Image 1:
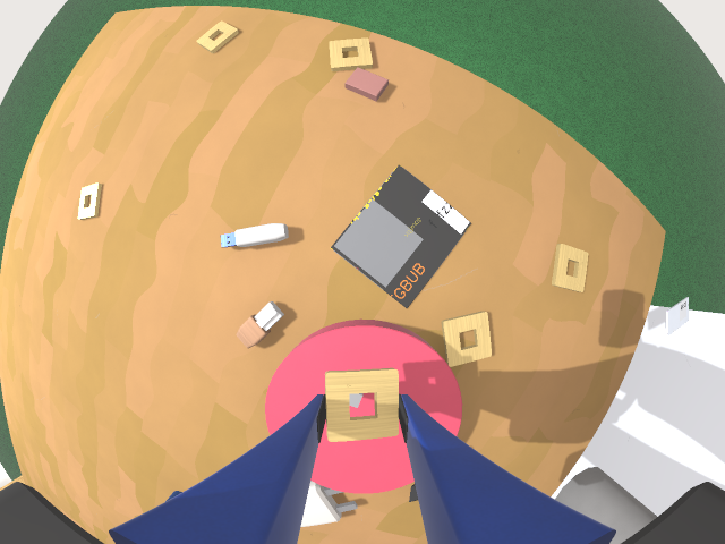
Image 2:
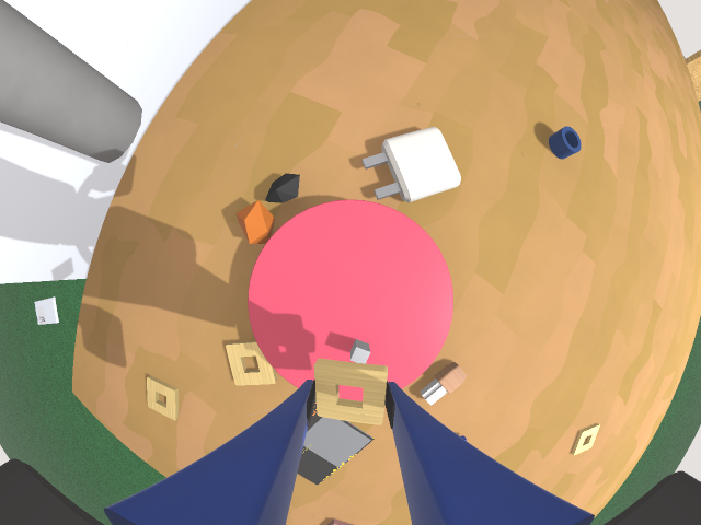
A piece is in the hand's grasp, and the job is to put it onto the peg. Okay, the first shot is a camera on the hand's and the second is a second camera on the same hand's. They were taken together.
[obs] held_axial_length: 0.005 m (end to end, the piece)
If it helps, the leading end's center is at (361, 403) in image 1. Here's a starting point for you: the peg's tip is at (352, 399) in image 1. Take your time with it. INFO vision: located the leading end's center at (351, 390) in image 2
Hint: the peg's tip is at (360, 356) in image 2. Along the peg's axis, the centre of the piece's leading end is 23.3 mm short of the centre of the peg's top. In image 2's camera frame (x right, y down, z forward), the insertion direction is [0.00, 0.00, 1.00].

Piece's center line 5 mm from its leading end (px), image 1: (363, 406)
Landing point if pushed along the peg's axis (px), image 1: (361, 384)
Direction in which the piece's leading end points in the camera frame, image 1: [-0.20, 0.19, 0.96]
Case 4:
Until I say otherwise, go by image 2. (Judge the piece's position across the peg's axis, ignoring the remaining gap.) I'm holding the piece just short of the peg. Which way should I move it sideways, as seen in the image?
Right.
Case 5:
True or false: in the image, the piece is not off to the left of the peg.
False
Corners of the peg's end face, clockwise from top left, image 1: (348, 390), (363, 395), (357, 408), (342, 403)
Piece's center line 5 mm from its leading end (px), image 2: (349, 396)
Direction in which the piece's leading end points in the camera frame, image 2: [0.21, -0.18, 0.96]
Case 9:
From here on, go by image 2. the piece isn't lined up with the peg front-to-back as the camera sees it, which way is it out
back, away from the camera
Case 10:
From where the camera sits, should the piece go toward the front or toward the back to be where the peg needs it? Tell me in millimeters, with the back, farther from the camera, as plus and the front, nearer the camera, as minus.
-8.5 mm
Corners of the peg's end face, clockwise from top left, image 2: (356, 346), (370, 352), (364, 365), (350, 360)
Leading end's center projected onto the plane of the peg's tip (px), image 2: (351, 371)
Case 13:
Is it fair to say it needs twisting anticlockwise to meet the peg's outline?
No
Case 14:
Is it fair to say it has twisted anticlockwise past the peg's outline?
Yes
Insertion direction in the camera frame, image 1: [0.00, 0.00, 1.00]
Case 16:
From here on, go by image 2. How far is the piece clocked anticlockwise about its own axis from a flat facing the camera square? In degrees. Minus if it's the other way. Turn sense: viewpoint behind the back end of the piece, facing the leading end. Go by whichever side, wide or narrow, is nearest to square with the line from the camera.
14
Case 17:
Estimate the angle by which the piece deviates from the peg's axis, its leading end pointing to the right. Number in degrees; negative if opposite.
13
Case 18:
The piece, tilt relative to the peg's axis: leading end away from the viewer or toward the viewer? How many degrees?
10° toward
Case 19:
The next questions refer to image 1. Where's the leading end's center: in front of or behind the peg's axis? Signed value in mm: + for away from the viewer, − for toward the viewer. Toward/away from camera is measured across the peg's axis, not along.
-9.1
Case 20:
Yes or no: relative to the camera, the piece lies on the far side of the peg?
No
